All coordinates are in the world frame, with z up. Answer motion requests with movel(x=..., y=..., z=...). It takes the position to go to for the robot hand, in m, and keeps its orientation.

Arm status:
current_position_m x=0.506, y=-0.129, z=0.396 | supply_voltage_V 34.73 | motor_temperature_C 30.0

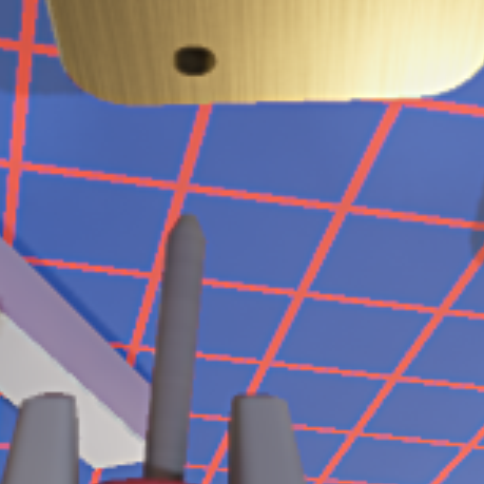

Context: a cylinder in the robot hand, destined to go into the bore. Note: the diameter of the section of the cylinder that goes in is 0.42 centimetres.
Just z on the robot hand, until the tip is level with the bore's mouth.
movel(x=0.506, y=-0.129, z=0.376)

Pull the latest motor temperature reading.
30.0 C

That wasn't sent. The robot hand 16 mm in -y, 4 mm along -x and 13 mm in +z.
movel(x=0.502, y=-0.145, z=0.409)
